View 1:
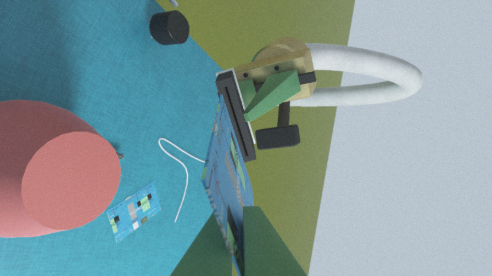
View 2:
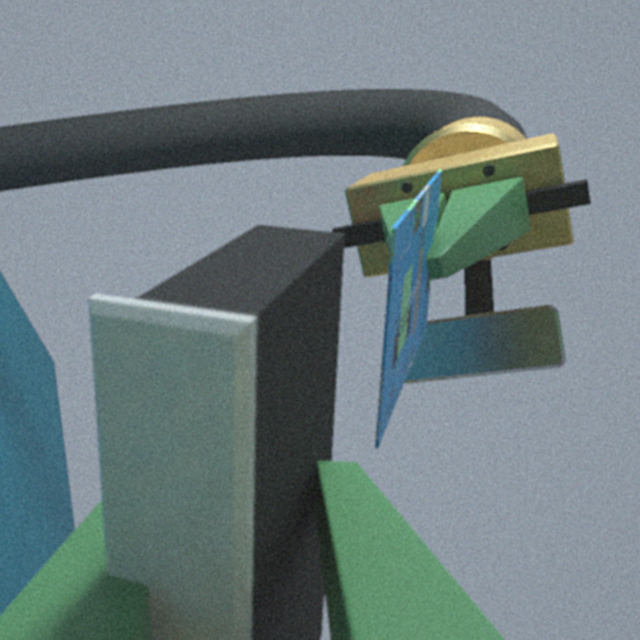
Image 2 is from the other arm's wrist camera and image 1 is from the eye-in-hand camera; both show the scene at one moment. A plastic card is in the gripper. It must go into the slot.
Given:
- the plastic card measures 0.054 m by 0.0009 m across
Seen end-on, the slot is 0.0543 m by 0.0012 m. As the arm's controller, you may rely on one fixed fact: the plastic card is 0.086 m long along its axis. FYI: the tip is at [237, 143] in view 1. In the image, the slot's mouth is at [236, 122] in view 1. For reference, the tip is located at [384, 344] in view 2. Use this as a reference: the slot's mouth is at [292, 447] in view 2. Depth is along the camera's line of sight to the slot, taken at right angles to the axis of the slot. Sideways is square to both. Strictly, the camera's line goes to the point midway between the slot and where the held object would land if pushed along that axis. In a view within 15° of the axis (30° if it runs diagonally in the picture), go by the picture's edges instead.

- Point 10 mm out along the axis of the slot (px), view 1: [236, 126]
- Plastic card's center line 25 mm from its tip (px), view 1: [237, 164]
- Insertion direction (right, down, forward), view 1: [-0.04, -0.34, 0.94]
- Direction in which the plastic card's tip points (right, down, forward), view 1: [-0.04, -0.34, 0.94]
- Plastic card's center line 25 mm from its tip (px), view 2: [402, 309]
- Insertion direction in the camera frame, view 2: [-0.34, 0.30, -0.89]
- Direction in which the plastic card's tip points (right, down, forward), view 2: [-0.34, 0.31, -0.89]
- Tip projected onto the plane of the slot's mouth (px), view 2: [305, 496]
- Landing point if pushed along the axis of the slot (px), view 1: [236, 111]
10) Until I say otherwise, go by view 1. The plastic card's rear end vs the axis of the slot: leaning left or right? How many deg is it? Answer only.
0°
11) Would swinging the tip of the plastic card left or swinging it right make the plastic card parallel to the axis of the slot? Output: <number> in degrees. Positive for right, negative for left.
0
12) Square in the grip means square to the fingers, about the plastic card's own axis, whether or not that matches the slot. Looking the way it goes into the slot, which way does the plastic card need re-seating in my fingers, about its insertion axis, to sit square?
Clockwise
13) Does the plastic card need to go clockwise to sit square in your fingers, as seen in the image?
Yes
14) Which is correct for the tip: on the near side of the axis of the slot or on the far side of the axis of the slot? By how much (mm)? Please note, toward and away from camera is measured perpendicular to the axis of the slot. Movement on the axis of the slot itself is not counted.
8.1 mm to the near side
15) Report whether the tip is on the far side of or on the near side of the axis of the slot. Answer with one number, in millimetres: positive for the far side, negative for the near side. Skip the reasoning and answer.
-8.1
